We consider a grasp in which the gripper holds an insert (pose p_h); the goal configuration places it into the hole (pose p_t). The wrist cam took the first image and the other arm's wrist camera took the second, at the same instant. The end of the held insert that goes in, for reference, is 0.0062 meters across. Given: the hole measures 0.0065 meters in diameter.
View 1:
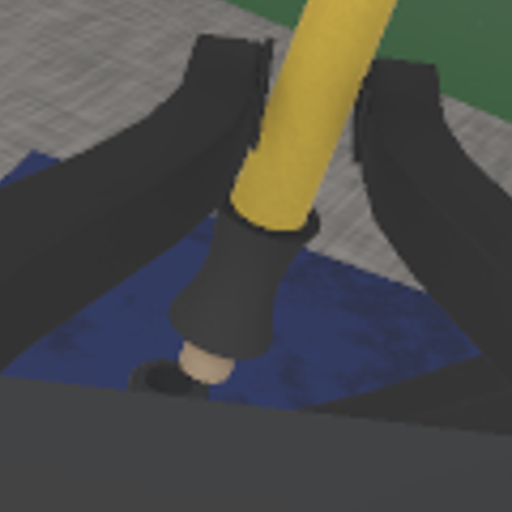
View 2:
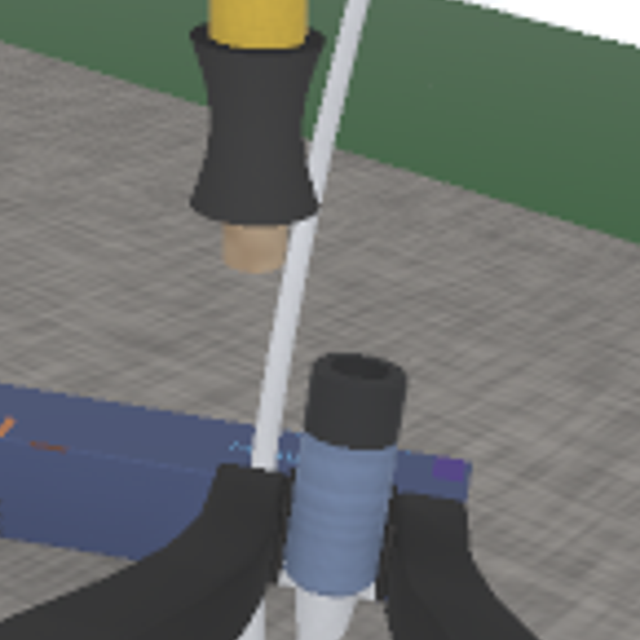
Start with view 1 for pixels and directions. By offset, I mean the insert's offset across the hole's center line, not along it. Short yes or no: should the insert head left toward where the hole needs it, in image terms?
Yes
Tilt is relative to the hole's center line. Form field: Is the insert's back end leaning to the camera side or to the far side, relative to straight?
The back end leans 4° to the camera side.
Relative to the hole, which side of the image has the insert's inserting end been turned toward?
Left
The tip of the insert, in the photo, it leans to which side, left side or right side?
left
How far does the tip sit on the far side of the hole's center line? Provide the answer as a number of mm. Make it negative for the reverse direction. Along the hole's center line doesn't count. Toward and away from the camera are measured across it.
-11.4
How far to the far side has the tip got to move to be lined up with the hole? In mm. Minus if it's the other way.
11.4
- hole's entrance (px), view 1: (170, 379)
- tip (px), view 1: (204, 366)
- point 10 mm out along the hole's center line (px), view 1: (184, 308)
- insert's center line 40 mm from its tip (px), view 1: (324, 67)
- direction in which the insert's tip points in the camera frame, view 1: [-0.36, 0.88, 0.31]
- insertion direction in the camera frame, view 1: [-0.22, 0.94, 0.27]
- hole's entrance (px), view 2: (360, 368)
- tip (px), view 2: (253, 261)
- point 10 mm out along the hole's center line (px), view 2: (375, 272)
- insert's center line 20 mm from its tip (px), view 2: (257, 57)
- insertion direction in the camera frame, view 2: [-0.16, 0.92, 0.36]
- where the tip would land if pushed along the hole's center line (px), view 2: (242, 354)
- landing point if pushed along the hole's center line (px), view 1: (189, 438)
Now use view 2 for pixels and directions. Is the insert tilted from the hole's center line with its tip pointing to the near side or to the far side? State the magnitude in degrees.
far side, 8°
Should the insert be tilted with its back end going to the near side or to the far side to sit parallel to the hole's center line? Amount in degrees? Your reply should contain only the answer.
far side, 8°
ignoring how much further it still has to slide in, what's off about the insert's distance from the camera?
it's too close
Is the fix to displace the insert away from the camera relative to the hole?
Yes
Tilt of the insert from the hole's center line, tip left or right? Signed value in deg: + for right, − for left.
5
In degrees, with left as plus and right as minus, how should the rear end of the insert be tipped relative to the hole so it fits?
-5°
